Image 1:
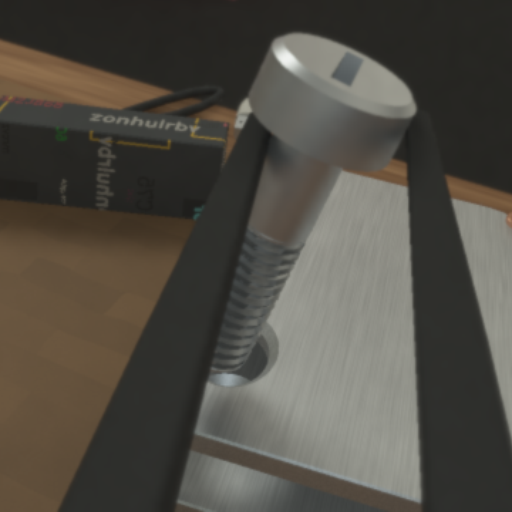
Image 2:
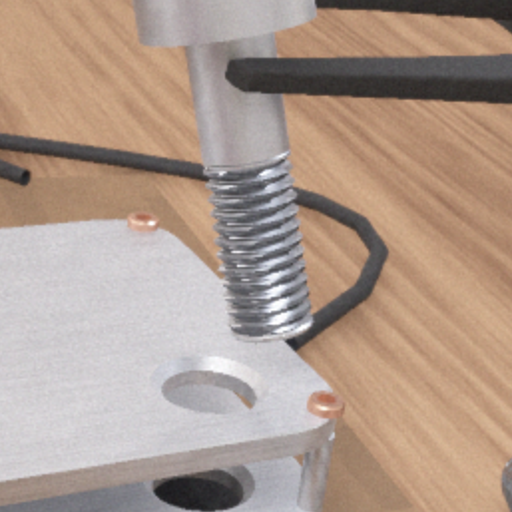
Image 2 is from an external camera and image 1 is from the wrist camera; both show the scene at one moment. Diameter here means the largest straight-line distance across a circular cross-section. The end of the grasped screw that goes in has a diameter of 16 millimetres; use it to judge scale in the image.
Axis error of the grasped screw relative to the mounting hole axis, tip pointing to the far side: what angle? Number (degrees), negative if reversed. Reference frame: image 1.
-6

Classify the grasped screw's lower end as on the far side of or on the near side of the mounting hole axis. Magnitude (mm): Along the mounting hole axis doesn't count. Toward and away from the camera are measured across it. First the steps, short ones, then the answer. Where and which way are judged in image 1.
Image 1: tip at (213, 343), mounting hole at (232, 346)
Image 2: tip at (271, 329), mounting hole at (210, 383)
Let g be the gap along the axis, d the offset away from image 1's camera, and s the offset to the right in image 1
s ≈ -4.2 mm
In image 1 it looks 0.1 mm out along the axis: 0.68 g + 0.73 d + 0.01 s = 0.1
In image 2 it looks 11.2 mm out along the axis: 0.88 g - 0.33 d + 0.35 s = 11.2
Solving: g = 10.7 mm, d = -9.8 mm
=> 9.8 mm to the near side

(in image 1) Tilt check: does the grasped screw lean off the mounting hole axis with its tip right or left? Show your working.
Tip at (213, 343)
50 mm back along its center line: (311, 143)
If it were straight, that would be at (239, 139)
The difference has a component of 73.1 px right
At about 5.24 px/mm, that's 73.1 / 5.24 = 14.0 mm
Its top leans asin(14.0 / 50) = 16° that way, so its tip points left
=> left
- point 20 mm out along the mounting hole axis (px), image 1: (241, 276)
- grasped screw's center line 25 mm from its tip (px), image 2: (252, 195)
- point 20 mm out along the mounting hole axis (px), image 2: (222, 285)
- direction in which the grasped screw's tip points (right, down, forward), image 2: [0.15, 0.92, 0.35]
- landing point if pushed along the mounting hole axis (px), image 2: (264, 380)
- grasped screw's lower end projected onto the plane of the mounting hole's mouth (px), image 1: (208, 381)

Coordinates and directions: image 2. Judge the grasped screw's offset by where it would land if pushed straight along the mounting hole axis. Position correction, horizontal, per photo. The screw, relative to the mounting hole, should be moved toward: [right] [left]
Left

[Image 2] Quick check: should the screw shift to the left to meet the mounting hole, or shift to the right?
It should shift to the left.
